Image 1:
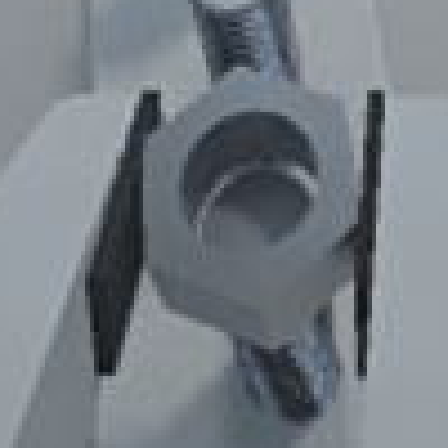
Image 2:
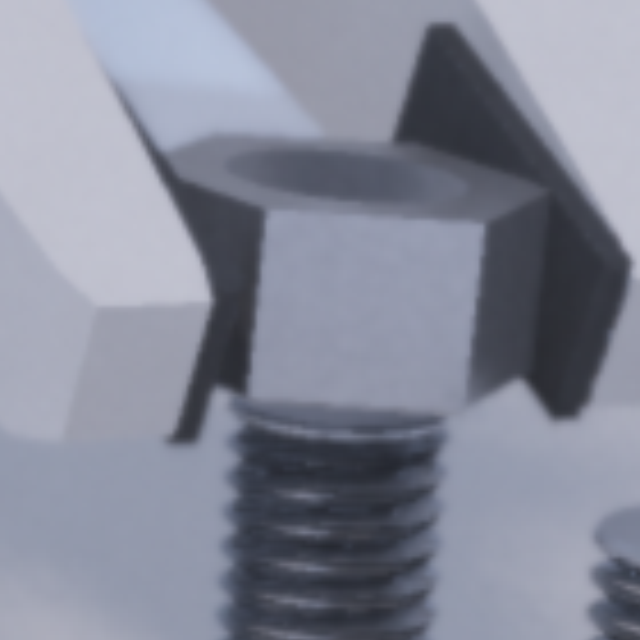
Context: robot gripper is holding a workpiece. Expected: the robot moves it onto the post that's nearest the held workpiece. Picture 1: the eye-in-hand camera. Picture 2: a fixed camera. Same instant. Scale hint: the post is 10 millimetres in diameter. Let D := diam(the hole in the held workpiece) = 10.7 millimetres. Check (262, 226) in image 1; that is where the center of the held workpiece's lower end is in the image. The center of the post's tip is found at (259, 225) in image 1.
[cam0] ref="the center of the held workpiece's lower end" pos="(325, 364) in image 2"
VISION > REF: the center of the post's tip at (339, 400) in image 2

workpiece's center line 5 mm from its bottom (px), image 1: (254, 199)
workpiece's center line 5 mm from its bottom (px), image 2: (337, 253)
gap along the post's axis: 2 mm
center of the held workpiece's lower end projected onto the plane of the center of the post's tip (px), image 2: (323, 397)
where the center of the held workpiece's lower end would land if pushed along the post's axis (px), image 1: (264, 233)
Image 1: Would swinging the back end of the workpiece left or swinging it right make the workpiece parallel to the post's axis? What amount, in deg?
1 degree right
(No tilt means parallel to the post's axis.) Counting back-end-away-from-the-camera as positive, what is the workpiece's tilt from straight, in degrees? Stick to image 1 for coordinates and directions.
2 degrees
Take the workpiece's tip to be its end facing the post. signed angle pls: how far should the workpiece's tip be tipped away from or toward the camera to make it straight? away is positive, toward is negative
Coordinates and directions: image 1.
+2°
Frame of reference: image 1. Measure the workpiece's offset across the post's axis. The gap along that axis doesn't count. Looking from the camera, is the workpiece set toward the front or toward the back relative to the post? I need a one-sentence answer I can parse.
It is set toward the front.
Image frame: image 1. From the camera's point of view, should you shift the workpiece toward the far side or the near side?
The far side
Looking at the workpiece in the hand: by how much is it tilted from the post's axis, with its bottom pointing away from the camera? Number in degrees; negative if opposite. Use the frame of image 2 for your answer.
1
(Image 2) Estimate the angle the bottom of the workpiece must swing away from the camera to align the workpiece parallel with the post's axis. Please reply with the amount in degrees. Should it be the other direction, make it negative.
-1
